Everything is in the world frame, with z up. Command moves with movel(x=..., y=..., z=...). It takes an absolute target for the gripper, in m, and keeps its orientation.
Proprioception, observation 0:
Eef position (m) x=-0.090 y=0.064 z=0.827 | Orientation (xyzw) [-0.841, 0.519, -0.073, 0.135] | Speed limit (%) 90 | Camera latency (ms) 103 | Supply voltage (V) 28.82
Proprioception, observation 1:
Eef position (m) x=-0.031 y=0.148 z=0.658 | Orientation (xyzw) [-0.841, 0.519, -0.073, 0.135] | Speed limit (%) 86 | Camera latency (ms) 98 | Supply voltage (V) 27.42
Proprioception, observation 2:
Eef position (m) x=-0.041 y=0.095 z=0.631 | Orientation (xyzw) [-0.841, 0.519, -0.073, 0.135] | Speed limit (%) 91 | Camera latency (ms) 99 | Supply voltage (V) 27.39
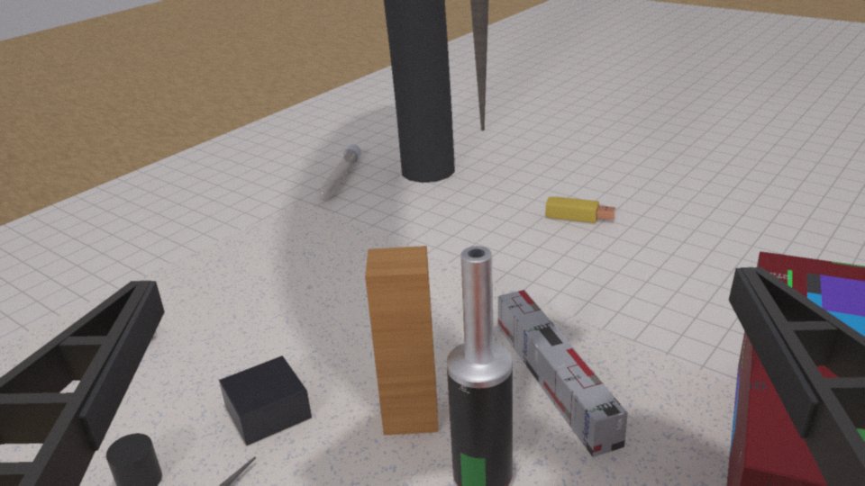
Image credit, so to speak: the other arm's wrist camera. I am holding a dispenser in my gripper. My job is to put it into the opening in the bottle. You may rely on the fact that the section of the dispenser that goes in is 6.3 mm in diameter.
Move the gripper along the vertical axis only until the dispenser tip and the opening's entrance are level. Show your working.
Now at x=-0.041 y=0.095 z=0.631
Move by x=0.000 y=0.000 z=-0.051
x: -0.041 + 0.000 = -0.041
y: 0.095 + 0.000 = 0.095
z: 0.631 - 0.051 = 0.580
Answer: movel(x=-0.041, y=0.095, z=0.580)
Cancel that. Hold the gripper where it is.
movel(x=-0.041, y=0.095, z=0.631)
